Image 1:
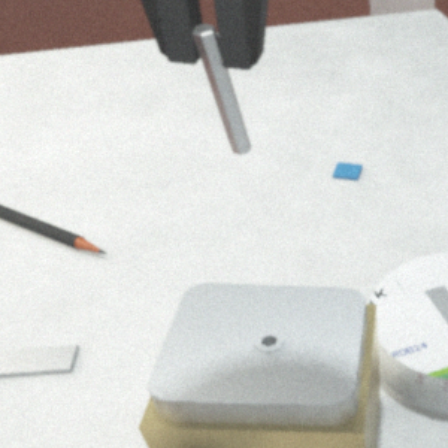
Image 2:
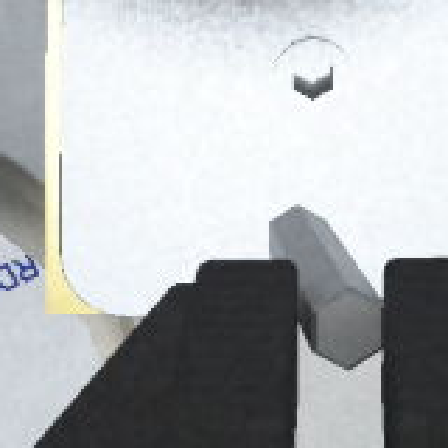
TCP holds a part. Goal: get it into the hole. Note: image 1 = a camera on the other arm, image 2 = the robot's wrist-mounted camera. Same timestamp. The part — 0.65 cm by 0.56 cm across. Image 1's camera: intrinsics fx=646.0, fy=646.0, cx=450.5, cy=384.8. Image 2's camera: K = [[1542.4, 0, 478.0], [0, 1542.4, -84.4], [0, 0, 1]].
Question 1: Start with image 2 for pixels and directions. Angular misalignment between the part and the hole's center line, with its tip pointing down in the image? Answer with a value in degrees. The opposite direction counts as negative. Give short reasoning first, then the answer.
Tip at (297, 236)
30 mm back along its center line: (336, 305)
If it were straight, that would be at (306, 343)
The difference has a component of 34.9 px up in the image
At about 12.18 px/mm, that's 34.9 / 12.18 = 2.9 mm
Its rear end leans asin(2.9 / 30) = 6° that way, so its tip points down in the image
So: 6
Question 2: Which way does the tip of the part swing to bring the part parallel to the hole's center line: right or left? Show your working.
Tip at (297, 236)
30 mm back along its center line: (336, 305)
If it were straight, that would be at (306, 343)
The difference has a component of 29.8 px right
At about 12.56 px/mm, that's 29.8 / 12.56 = 2.4 mm
Its rear end leans asin(2.4 / 30) = 5° that way, so its tip points left
So: right
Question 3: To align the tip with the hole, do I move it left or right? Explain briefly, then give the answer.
Tip at (297, 236), hole at (312, 78)
Gap along the axis ≈ 86.0 mm
Pushed straight in, it lands at (282, 76)
Its miss has a component of 30.3 px left
Scale that way ≈ 6.52 px/mm
Offset = 30.3 / 6.52 = 4.6 mm
So: right
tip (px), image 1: (242, 150)
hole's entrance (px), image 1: (269, 340)
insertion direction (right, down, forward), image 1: [-0.06, 0.66, 0.75]
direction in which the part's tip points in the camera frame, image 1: [0.02, 0.58, 0.81]
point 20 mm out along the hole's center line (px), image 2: (317, 104)
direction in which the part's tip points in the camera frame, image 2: [-0.22, 0.02, 0.98]
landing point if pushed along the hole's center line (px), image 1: (280, 341)
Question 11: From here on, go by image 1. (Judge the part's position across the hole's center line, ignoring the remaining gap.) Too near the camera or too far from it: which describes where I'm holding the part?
Too near the camera.
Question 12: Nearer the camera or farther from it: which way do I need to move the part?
Farther from it.
